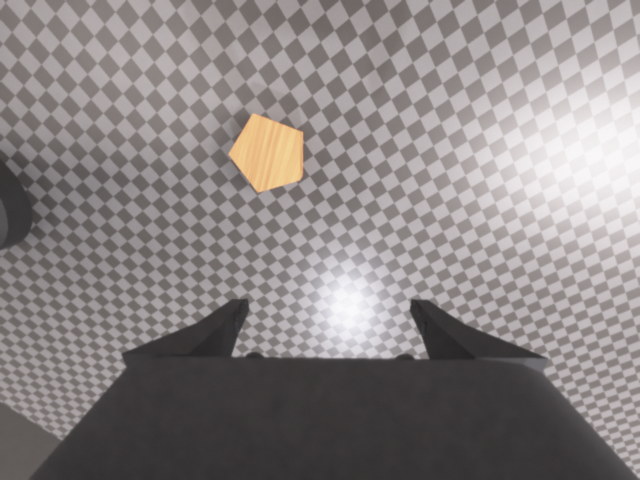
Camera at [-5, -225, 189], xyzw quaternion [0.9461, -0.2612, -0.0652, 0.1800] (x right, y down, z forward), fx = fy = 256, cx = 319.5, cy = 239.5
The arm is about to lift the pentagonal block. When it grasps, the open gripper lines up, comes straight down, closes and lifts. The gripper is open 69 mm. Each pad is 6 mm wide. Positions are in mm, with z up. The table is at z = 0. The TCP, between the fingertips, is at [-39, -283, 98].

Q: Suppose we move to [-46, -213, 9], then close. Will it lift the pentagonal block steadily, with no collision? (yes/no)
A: yes

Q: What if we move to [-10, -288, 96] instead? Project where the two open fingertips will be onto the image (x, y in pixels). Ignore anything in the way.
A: [311, 282] and [479, 282]

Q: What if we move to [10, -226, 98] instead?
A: [261, 113] and [478, 108]

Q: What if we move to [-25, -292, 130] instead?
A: [270, 369] and [493, 372]

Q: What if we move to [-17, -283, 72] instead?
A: [297, 255] and [434, 255]
